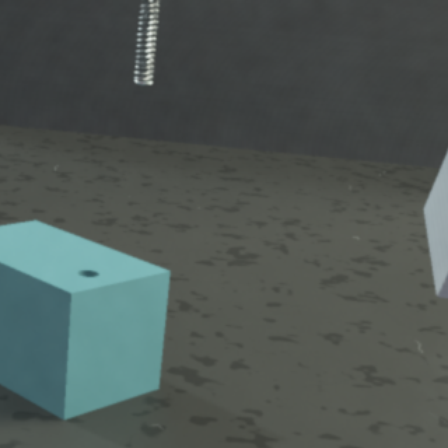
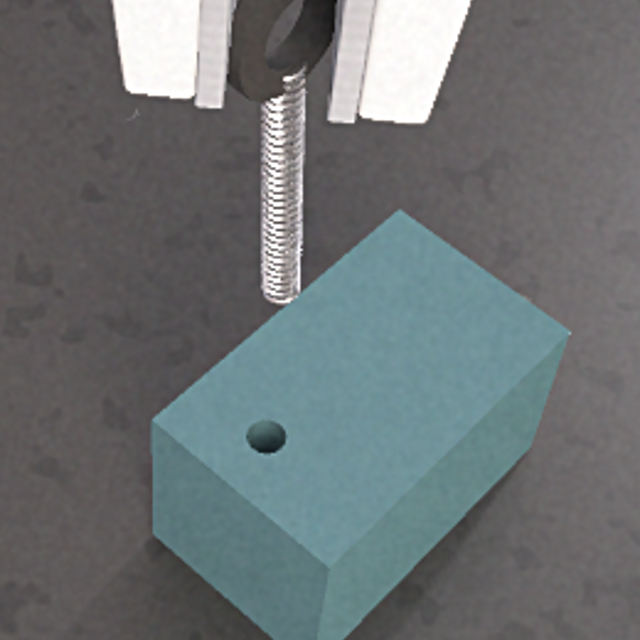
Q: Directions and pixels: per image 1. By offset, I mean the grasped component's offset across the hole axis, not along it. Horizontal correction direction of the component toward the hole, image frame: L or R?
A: L
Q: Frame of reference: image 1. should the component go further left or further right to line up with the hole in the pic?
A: further left
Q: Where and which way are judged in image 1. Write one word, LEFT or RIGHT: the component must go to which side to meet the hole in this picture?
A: LEFT
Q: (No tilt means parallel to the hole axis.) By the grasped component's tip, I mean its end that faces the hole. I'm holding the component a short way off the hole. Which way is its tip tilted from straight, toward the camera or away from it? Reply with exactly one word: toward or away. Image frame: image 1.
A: away
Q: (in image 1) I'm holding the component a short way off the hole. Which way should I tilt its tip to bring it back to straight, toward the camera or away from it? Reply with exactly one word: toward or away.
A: toward
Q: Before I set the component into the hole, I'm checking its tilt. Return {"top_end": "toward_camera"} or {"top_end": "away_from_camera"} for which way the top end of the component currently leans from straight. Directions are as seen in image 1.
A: {"top_end": "toward_camera"}
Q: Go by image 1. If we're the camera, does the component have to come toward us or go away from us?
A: away from us
